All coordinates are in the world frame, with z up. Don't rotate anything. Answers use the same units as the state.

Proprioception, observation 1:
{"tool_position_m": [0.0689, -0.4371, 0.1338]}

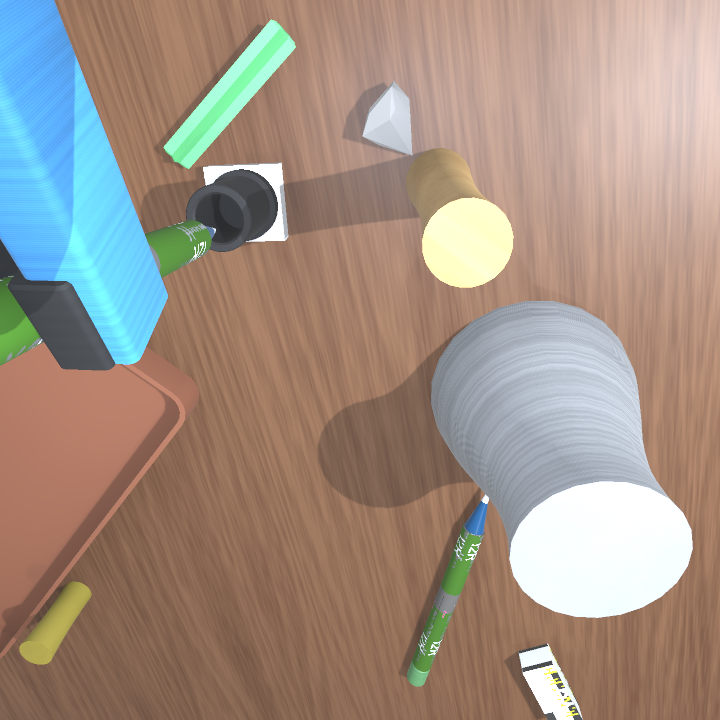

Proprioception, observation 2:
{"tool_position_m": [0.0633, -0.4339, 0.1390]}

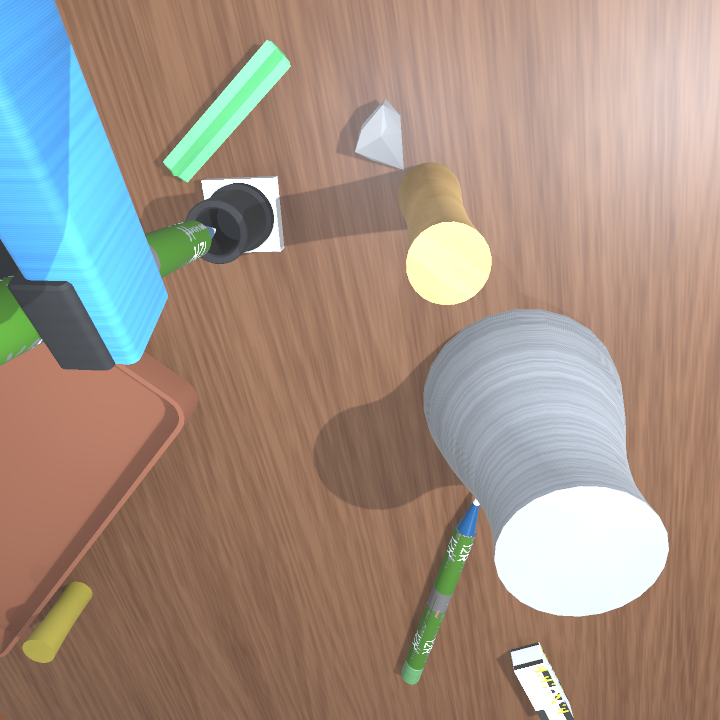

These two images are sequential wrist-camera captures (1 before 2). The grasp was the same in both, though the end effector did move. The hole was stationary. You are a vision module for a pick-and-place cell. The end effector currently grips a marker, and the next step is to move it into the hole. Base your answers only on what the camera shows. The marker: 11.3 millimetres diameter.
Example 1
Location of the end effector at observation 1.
[0.0689, -0.4371, 0.1338]
